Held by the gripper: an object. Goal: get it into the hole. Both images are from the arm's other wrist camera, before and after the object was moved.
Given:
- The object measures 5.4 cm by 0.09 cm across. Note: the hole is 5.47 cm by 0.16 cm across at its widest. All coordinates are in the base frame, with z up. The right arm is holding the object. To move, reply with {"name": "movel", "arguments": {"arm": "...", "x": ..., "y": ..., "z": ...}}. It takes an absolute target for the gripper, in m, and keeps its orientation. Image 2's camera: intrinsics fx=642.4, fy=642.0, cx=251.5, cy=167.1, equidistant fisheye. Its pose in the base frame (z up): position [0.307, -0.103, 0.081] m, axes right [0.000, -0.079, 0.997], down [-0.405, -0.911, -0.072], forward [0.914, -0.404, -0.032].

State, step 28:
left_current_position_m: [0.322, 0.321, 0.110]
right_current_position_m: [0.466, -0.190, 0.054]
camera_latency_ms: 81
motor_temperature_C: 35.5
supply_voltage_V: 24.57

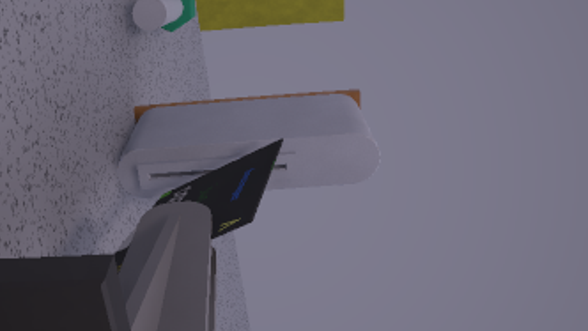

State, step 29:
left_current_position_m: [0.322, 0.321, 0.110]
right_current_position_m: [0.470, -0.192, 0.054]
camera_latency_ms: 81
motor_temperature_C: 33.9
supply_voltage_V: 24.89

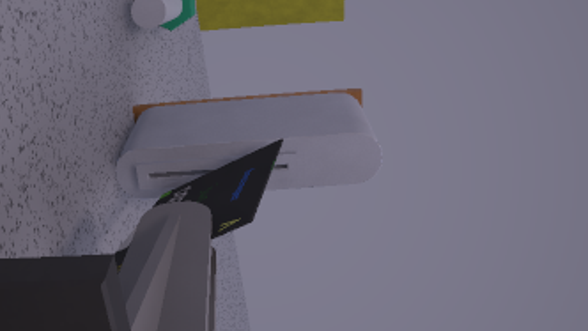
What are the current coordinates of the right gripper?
[0.470, -0.192, 0.054]
